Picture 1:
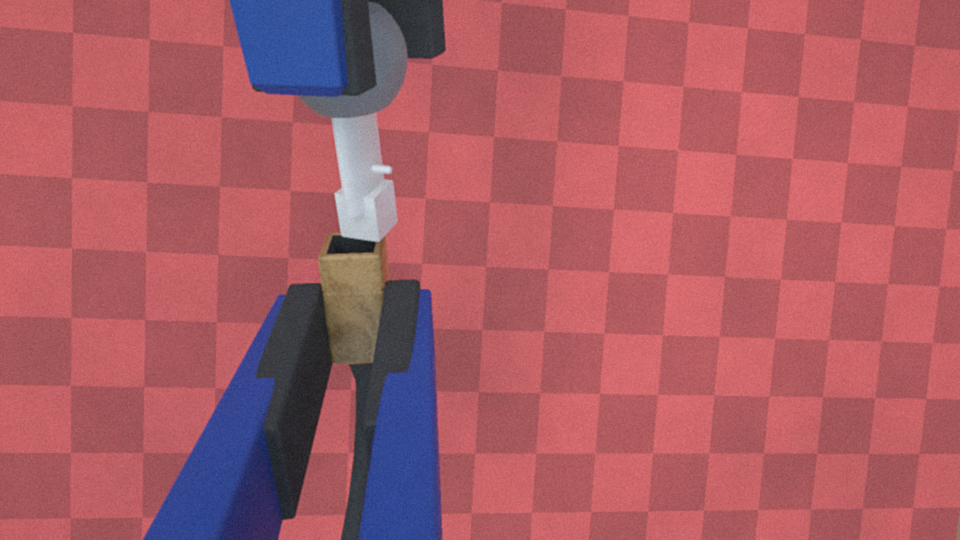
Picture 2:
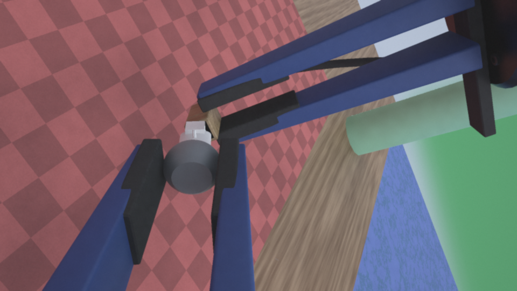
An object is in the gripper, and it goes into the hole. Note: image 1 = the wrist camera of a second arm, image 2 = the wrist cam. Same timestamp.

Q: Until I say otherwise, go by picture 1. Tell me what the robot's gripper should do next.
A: Swing the object's back end 5° further from the camera, pivoting on its tip. Roll it 22° anticlockwise, as seen from its back end. Move the object 3.5 mm to the left. Then guide it straight in.
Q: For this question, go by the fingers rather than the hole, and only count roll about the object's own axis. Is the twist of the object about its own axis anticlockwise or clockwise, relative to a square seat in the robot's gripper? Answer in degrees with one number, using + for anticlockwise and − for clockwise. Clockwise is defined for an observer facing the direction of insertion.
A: 0
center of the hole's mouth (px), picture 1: (352, 243)
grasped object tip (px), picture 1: (370, 229)
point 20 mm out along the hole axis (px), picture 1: (341, 141)
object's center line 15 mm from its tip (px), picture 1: (360, 156)
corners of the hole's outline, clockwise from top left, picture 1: (333, 235), (377, 233), (373, 252), (326, 254)
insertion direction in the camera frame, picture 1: [0.02, 0.89, 0.45]
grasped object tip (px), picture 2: (196, 129)
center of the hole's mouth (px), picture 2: (201, 132)
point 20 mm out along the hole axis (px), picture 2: (195, 155)
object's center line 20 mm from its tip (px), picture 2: (194, 150)
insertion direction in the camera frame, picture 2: [-0.01, -0.48, 0.88]
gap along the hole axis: 2.6 mm
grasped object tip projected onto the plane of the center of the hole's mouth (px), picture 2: (196, 126)
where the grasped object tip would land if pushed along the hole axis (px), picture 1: (371, 242)
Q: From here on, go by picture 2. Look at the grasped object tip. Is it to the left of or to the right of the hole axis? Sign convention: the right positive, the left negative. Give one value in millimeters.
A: -2.5
